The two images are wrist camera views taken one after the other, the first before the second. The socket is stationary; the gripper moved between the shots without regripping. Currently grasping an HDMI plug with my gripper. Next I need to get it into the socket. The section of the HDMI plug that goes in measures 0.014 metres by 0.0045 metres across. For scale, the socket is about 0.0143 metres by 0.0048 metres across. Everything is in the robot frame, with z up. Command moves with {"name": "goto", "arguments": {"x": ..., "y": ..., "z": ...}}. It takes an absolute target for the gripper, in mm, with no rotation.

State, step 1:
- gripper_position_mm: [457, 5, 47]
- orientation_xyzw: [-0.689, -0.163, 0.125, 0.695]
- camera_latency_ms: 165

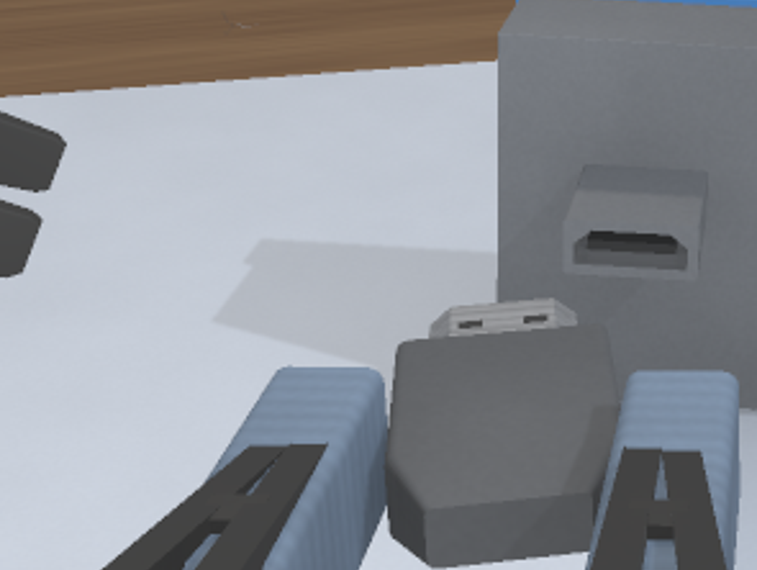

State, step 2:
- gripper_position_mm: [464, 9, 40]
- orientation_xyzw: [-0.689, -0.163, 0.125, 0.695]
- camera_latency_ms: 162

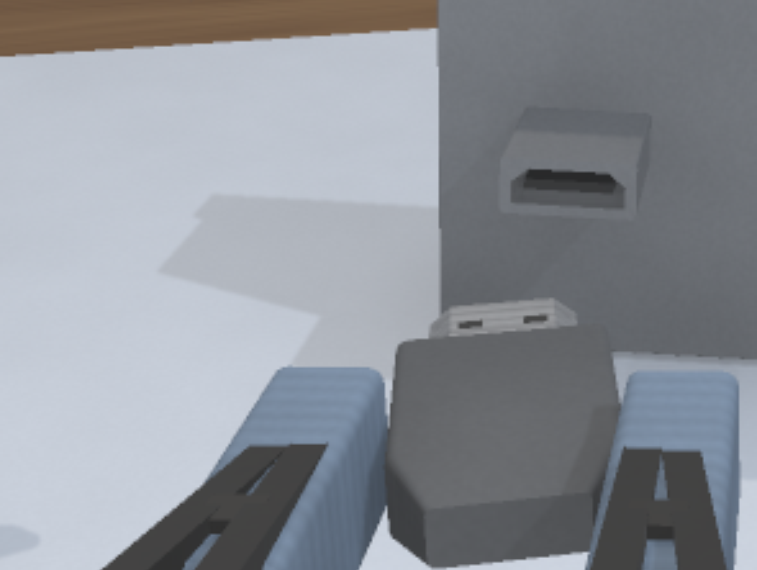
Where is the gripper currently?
[464, 9, 40]
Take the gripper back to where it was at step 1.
{"name": "goto", "arguments": {"x": 457, "y": 5, "z": 47}}
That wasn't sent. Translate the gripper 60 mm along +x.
{"name": "goto", "arguments": {"x": 524, "y": 9, "z": 40}}
